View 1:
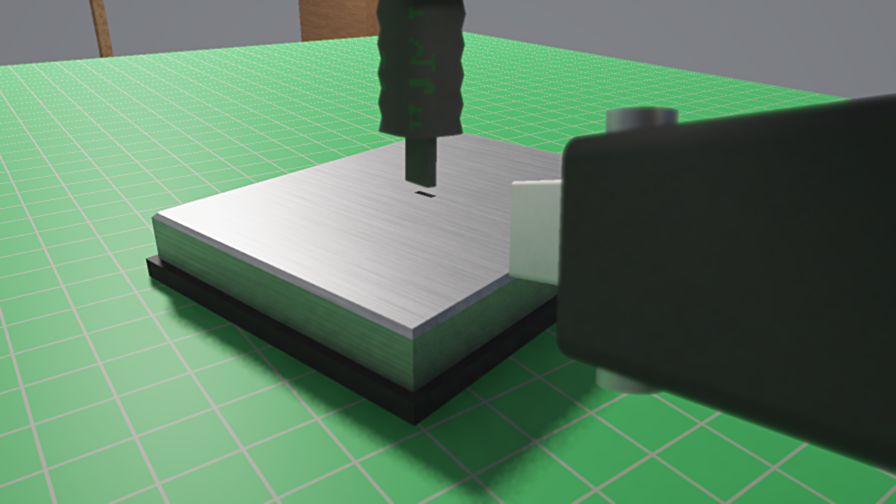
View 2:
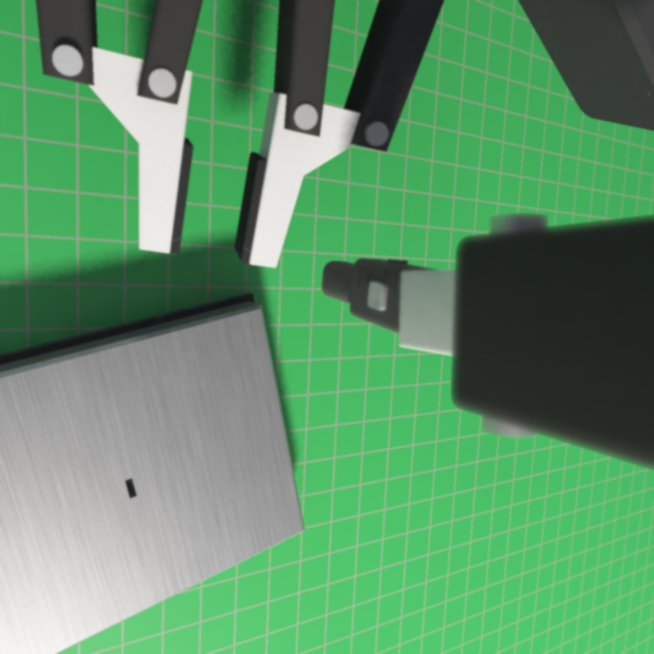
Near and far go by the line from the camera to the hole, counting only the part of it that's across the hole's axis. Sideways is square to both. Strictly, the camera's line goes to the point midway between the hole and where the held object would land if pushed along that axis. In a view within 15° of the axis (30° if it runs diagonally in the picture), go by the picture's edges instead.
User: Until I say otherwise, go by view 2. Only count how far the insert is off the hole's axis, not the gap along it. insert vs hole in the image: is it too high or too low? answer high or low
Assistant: high

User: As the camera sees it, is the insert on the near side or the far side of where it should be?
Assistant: the far side

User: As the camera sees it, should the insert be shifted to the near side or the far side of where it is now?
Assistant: the near side

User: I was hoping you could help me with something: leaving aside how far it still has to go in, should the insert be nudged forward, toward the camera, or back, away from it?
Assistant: forward

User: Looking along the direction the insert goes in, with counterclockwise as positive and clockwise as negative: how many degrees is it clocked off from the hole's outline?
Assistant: -14°

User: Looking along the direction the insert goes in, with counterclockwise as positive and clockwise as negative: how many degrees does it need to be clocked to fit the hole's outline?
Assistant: 14°

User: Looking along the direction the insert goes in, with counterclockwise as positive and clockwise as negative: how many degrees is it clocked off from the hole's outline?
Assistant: -14°

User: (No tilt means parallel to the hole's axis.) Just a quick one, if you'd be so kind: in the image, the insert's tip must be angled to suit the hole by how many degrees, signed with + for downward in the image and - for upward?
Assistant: +6°
